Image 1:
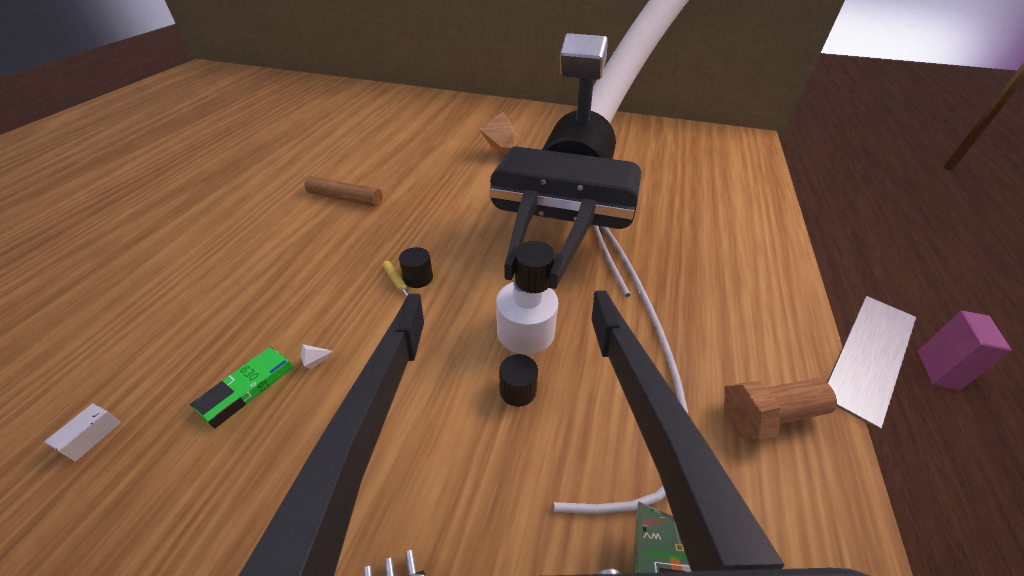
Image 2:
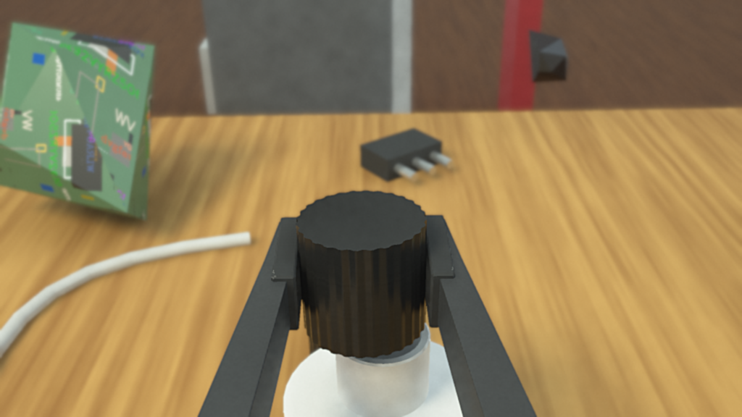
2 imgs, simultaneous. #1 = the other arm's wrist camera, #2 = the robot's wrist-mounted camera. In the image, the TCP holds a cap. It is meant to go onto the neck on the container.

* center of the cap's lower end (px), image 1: [533, 279]
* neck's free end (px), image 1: [528, 283]
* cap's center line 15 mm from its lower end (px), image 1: [534, 265]
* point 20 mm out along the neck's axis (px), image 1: [528, 264]
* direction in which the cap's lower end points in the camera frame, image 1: [-0.01, 0.68, 0.73]
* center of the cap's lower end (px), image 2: [364, 320]
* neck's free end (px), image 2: [382, 333]
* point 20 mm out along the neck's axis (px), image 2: [381, 264]
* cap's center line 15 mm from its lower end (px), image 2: [363, 266]
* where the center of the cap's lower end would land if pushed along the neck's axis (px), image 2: [365, 334]
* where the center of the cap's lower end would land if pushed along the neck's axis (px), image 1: [533, 283]
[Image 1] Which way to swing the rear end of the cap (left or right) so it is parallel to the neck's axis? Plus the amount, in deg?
0°
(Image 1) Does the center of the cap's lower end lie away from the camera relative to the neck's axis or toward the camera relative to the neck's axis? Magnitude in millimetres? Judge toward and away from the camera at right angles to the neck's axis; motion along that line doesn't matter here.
toward, 0.6 mm
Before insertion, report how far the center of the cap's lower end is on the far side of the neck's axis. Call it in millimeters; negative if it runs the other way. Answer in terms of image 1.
-0.6
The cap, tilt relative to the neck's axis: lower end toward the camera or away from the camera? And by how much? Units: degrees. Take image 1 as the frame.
away, 2°
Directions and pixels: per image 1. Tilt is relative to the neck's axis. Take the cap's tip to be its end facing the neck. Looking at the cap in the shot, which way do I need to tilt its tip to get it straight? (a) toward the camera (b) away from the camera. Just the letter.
a
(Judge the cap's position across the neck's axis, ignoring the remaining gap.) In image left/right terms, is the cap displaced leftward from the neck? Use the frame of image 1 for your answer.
No
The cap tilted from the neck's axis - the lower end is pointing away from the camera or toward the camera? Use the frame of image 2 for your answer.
toward
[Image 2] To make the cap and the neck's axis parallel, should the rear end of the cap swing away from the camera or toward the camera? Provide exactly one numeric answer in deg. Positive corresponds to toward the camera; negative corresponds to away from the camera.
2
